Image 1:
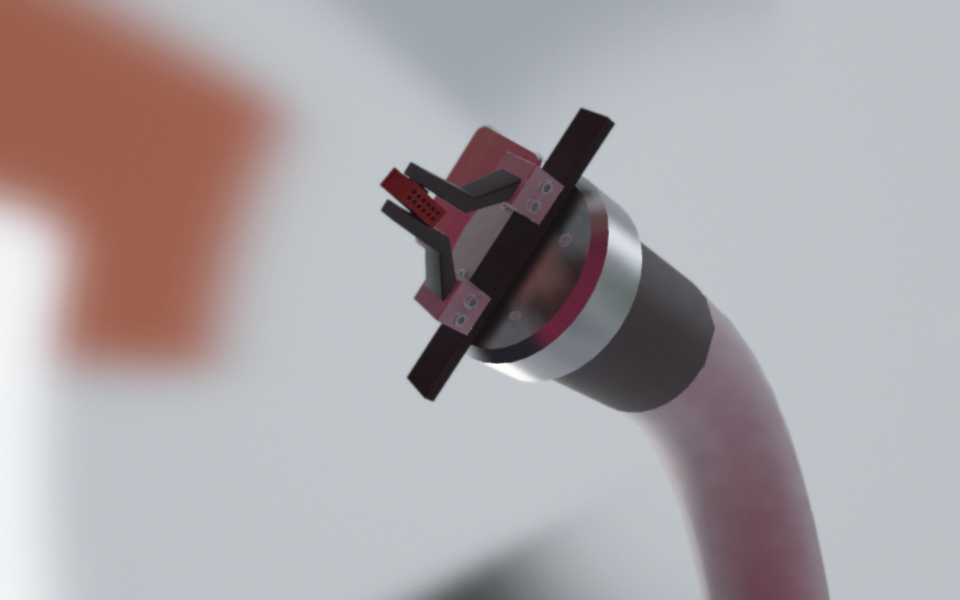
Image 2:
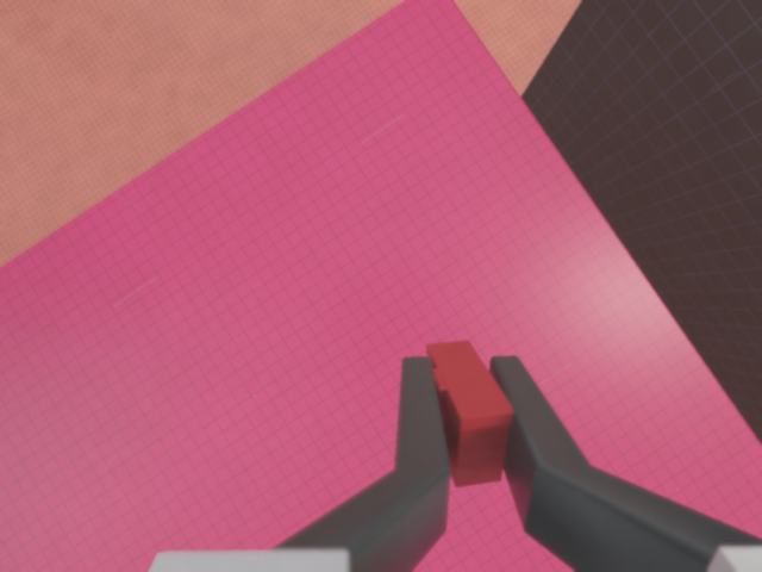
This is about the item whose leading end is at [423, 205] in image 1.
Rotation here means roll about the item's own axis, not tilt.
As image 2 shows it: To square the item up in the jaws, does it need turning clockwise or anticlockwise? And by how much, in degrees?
clockwise, 9 deg
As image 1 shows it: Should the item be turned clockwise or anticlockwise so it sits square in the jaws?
anticlockwise
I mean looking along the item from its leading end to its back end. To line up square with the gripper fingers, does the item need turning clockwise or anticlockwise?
anticlockwise
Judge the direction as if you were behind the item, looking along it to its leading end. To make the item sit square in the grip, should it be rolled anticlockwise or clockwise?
clockwise
